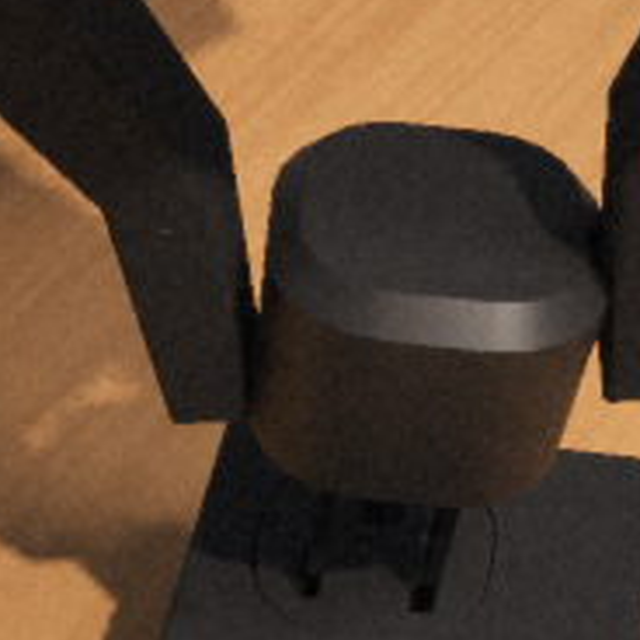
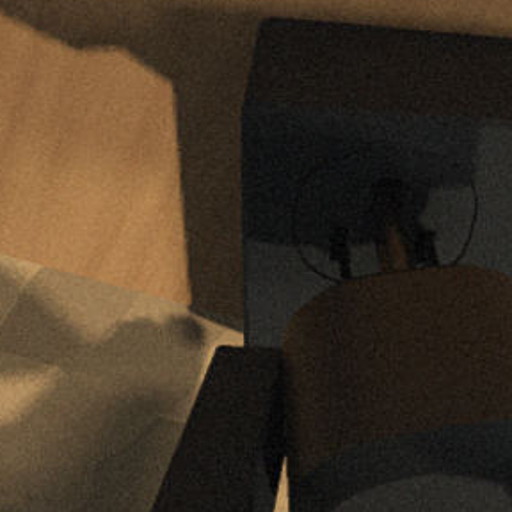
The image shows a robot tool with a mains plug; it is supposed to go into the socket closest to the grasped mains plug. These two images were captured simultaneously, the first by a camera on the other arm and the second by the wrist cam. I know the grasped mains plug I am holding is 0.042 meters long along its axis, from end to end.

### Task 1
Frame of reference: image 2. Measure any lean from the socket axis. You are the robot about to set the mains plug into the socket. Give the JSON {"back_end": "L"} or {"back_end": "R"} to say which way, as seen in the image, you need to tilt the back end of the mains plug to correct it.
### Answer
{"back_end": "L"}
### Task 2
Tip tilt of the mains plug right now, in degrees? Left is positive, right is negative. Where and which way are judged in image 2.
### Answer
+6°
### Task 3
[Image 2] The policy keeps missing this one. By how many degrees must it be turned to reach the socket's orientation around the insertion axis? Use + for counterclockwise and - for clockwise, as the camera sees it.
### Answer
-7°
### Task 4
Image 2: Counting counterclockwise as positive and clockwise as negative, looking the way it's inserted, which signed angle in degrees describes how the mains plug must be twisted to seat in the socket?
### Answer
-7°
